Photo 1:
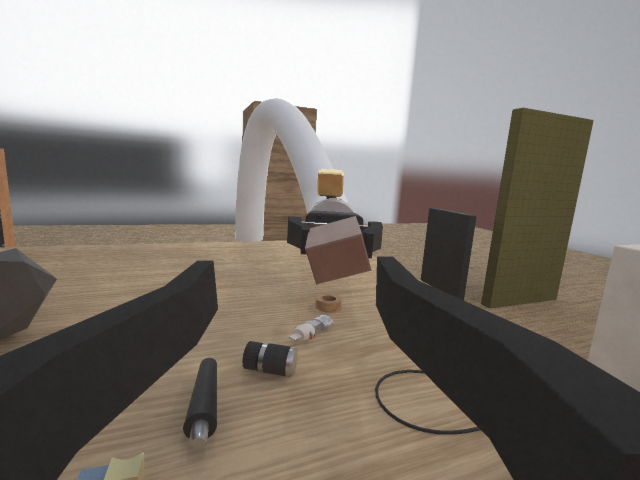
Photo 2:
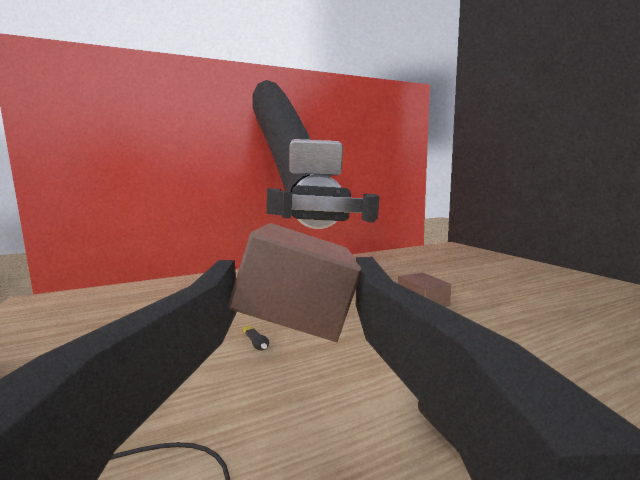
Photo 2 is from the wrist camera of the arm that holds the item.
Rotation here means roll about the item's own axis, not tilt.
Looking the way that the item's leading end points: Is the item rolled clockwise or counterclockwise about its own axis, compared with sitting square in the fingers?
clockwise
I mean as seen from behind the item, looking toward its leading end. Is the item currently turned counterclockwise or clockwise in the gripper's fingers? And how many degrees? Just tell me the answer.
19° clockwise
